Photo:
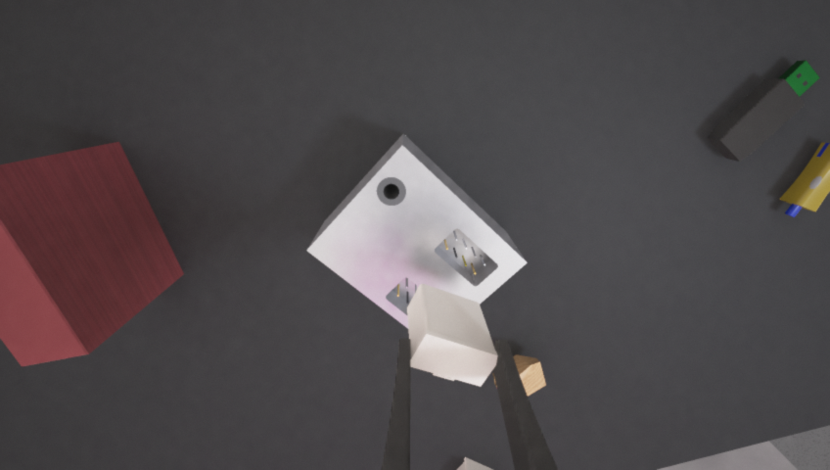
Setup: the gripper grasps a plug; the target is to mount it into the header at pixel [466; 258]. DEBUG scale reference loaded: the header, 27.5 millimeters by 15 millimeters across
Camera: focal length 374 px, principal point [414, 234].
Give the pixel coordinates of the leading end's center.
[443, 306]
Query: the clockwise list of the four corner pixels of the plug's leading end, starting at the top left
[420, 282], [480, 302], [463, 328], [405, 309]
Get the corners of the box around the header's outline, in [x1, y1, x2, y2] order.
[432, 227, 499, 287]
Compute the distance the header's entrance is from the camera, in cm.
16.8 cm
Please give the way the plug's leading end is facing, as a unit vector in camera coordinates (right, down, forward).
[-0.06, -0.46, 0.89]
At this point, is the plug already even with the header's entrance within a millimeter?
no
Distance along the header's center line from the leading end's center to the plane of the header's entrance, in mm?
18.8 mm
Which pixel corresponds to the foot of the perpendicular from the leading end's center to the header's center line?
[473, 278]
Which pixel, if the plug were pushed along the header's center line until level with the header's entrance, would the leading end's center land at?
[439, 283]
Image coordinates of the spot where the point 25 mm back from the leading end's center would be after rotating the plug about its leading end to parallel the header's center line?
[449, 345]
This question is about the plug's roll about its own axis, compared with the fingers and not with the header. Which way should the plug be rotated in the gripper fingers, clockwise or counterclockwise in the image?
Counterclockwise
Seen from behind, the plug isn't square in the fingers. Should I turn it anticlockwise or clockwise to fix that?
anticlockwise
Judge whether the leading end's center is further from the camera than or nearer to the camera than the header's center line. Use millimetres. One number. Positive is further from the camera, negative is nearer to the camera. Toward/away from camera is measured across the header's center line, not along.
9.3
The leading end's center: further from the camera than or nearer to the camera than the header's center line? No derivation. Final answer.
further
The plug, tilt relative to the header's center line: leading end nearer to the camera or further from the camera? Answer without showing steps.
nearer
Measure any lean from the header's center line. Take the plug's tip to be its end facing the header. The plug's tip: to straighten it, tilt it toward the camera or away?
Away, by 6°.
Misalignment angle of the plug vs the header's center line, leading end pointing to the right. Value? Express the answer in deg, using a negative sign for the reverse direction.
-1
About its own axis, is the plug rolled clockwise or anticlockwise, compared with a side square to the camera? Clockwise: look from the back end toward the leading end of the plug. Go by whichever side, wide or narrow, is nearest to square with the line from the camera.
clockwise
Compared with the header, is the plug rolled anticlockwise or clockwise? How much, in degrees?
anticlockwise, 19 degrees
